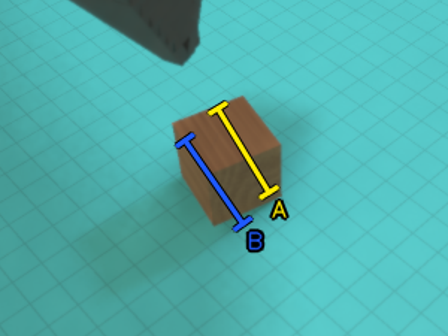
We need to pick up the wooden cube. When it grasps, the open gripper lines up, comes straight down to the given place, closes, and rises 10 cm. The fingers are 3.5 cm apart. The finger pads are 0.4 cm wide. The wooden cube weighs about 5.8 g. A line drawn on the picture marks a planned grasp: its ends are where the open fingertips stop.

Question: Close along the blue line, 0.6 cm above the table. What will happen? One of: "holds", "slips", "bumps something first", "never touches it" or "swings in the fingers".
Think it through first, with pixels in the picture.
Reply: Open fingertips: [185, 140] and [242, 223]
Way in: clear.
The fingers overlap it by 1.5 cm from their tips.
Width at the pads: 2.0 cm
Once gripped, the pads press on it head-on.
Weight: about 5.8 g
Center of mass: [228, 160], 0.6 cm horizontally from the middle of where it's gripped
The pads can hold that.
Answer: holds
